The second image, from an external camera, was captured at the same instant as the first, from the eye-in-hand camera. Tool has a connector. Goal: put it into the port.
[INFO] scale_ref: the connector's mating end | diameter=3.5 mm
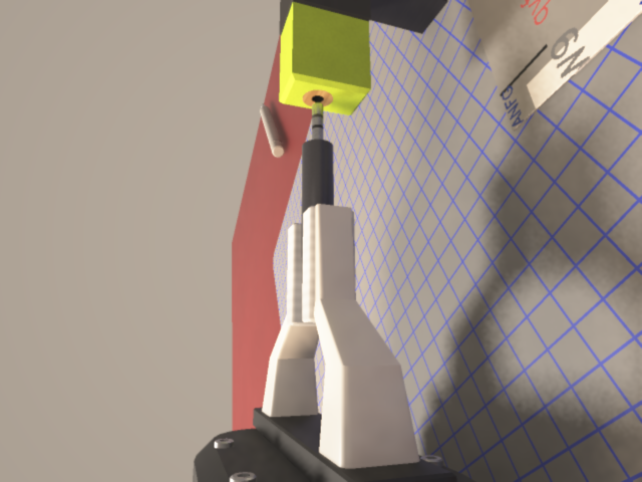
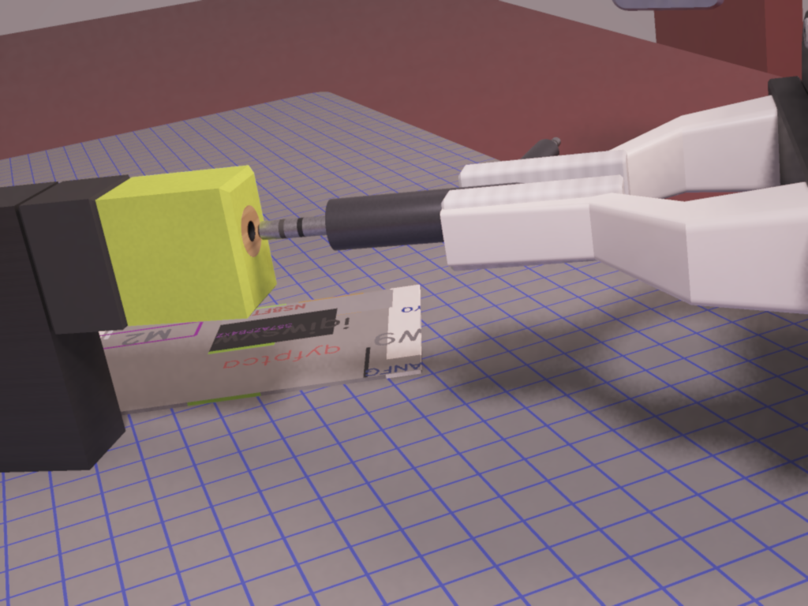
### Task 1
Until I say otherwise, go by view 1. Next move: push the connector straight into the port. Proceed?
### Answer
Yes. It's lined up and straight, so guide it straight in.
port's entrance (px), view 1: (317, 98)
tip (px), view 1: (317, 104)
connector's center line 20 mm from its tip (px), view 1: (317, 165)
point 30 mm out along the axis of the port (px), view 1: (317, 191)
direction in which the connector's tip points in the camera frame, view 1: [0.00, -0.97, 0.25]
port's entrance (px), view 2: (251, 231)
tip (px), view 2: (260, 230)
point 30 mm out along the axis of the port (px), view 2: (411, 217)
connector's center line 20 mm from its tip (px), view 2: (365, 222)
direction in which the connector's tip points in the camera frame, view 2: [-0.96, 0.06, 0.25]
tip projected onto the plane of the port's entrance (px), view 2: (251, 231)
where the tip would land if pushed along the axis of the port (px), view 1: (317, 99)
